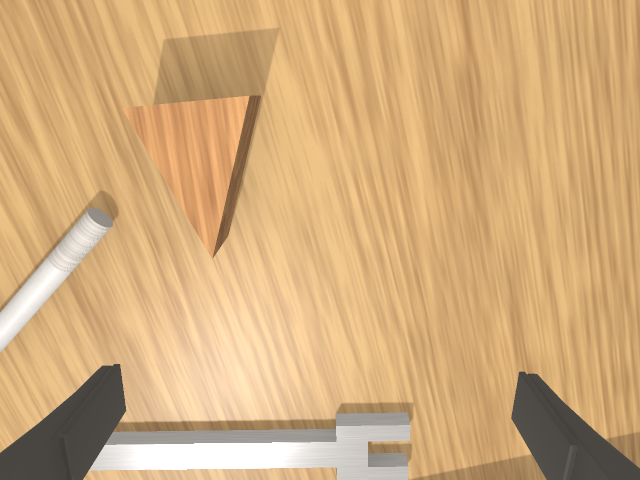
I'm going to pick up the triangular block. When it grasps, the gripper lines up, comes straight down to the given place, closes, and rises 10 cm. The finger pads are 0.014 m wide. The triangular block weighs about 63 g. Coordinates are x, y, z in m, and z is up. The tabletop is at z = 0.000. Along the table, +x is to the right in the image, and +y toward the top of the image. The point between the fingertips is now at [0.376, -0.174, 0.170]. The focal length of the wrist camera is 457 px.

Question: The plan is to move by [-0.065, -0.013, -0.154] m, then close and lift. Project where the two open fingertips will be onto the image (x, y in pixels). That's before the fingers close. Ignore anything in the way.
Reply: [126, 245] and [295, 248]

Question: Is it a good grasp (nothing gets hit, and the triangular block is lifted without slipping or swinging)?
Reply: Yes
